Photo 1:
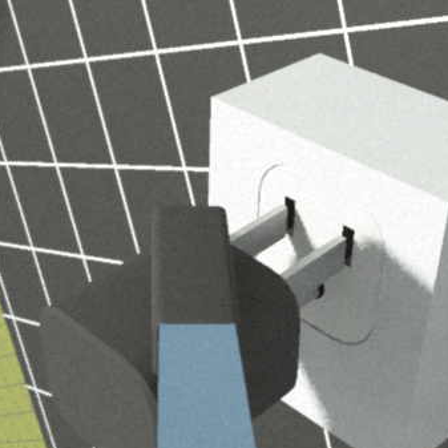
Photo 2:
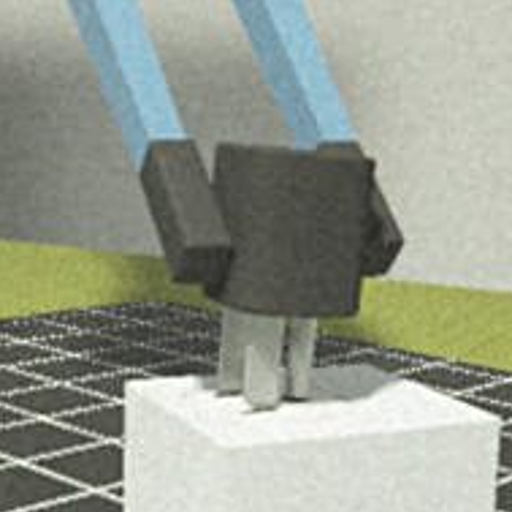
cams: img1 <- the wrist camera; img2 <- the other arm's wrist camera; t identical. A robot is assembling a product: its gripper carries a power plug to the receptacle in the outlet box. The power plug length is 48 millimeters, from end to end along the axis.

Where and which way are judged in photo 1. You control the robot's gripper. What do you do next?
Tilt the power plug's rear end 3° toward the top of the picture and 3° toward the viewer, pivoting on its leading end. Then guide it straight in.
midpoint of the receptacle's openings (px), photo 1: [314, 255]
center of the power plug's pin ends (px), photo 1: [311, 258]
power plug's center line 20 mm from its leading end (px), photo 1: [229, 313]
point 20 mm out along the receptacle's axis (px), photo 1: [232, 302]
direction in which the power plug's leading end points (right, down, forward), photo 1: [0.75, -0.45, 0.49]
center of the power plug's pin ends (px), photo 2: [269, 397]
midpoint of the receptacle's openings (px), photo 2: [267, 401]
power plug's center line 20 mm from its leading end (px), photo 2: [280, 295]
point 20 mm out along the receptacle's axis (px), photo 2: [271, 299]
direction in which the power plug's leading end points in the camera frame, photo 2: [-0.10, 0.98, 0.17]
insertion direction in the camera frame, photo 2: [-0.03, 0.98, 0.20]
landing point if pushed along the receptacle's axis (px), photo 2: [269, 401]
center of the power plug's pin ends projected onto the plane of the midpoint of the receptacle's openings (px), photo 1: [314, 257]
